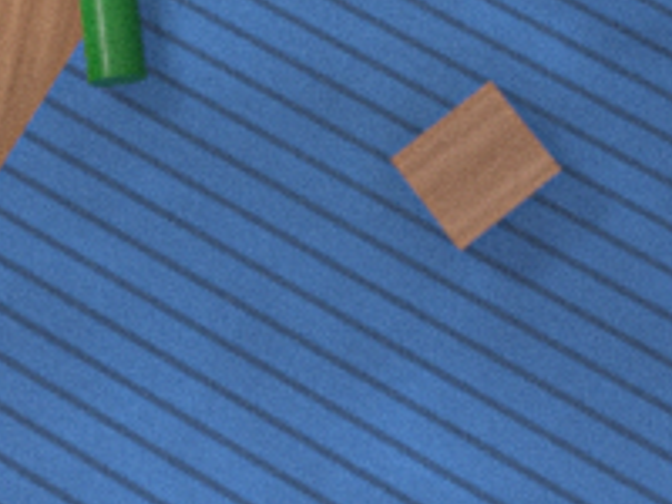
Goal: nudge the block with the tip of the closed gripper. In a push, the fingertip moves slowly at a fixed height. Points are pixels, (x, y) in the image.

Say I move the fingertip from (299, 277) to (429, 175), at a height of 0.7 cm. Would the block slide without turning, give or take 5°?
No

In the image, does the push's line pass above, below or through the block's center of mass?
Above it

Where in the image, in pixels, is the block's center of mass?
(475, 166)

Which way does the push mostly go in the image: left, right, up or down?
right
